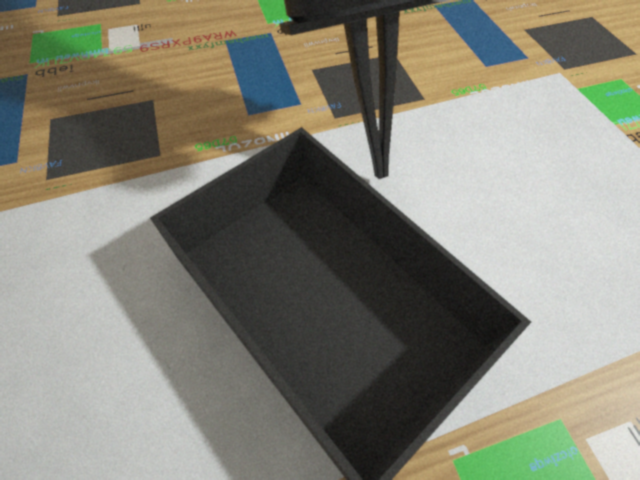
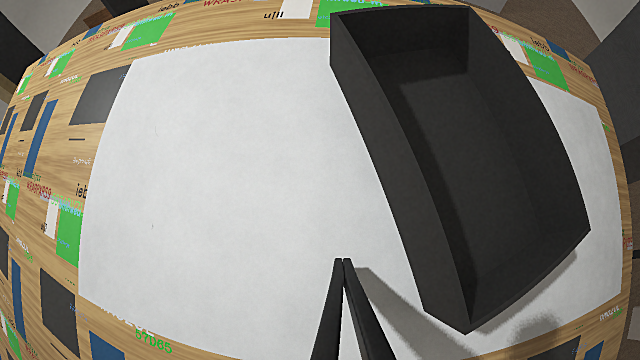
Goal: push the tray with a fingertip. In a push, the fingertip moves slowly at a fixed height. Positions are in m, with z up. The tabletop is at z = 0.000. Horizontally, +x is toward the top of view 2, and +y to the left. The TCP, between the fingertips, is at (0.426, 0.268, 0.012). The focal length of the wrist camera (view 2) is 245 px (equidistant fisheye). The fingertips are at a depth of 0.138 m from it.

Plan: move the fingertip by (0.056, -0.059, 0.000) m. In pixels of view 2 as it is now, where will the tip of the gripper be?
(428, 174)

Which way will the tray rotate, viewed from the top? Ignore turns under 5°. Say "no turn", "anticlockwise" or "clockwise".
no turn

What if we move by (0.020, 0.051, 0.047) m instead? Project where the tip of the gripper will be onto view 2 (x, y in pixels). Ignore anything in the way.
(228, 222)

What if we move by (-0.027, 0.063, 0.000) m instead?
(238, 303)

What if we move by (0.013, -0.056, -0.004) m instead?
(428, 238)
